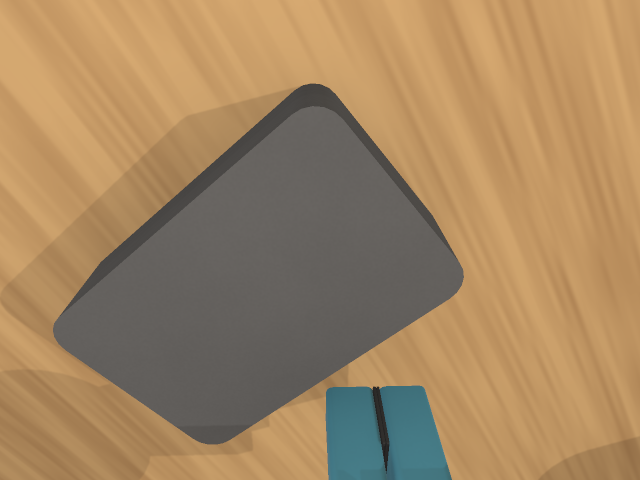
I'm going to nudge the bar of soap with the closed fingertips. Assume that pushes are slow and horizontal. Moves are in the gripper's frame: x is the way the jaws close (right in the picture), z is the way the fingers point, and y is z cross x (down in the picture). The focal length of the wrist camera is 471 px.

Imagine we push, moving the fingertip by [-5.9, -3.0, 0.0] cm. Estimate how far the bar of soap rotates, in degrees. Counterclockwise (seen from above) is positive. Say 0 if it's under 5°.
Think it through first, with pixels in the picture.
The push goes from [374, 404] to [165, 330].
In the picture, it goes mostly left.
The center of mass is at [259, 278]. Projected to the push's height, it's at [257, 291].
The push's line passes below the center of mass.
Pushing left, below the center of mass, turns it clockwise.
Answer: -44

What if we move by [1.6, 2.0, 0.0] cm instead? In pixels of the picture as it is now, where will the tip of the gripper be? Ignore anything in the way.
[419, 448]

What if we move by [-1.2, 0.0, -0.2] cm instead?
[334, 410]

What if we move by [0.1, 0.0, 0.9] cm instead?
[374, 384]

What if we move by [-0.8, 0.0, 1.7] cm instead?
[345, 366]

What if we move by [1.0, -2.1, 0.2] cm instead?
[413, 345]
